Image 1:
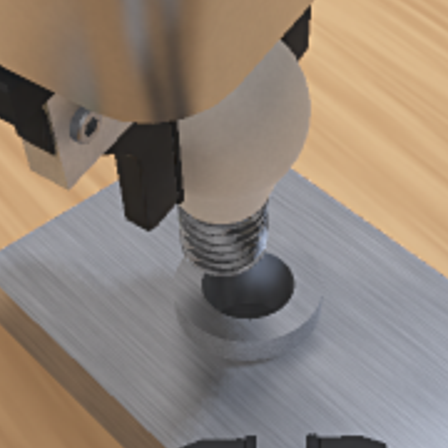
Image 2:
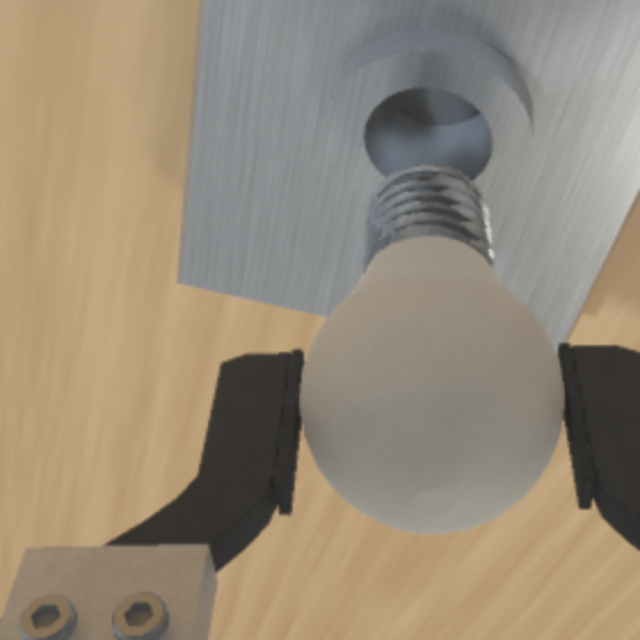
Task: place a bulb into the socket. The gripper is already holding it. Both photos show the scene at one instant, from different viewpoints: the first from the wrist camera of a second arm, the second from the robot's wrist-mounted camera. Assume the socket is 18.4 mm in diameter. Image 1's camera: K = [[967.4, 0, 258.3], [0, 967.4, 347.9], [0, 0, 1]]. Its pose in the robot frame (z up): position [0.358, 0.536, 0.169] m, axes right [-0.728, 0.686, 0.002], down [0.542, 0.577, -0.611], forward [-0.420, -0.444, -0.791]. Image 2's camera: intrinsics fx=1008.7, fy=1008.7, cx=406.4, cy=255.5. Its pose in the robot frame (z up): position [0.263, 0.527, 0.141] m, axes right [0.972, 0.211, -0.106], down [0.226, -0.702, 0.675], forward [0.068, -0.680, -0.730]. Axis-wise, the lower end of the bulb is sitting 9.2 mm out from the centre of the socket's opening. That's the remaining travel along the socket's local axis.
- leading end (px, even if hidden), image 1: x=223, y=242
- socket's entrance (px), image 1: x=248, y=283
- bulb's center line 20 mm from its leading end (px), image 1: x=221, y=174
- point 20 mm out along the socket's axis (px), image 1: x=247, y=210
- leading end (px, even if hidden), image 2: x=426, y=211
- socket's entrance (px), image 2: x=428, y=142
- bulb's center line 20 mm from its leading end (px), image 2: x=429, y=306
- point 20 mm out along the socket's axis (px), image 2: x=413, y=235
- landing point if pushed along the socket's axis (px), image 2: x=432, y=171
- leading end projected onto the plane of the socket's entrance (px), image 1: x=225, y=274
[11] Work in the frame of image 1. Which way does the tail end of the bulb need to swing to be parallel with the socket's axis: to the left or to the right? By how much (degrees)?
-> 0°
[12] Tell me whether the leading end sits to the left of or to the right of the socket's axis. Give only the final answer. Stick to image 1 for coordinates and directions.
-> left
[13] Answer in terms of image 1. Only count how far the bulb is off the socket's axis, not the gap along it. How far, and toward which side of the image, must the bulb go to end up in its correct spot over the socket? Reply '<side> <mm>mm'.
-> right 4.6mm
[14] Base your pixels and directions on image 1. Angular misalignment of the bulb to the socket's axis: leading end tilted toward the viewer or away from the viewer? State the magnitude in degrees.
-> 8° away
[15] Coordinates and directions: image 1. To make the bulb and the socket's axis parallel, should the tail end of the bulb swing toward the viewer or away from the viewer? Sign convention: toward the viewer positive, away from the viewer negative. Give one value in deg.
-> -8
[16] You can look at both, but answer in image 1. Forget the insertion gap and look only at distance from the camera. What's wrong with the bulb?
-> Too far from the camera.
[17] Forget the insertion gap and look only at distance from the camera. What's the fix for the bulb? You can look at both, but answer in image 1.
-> Move it toward the camera.
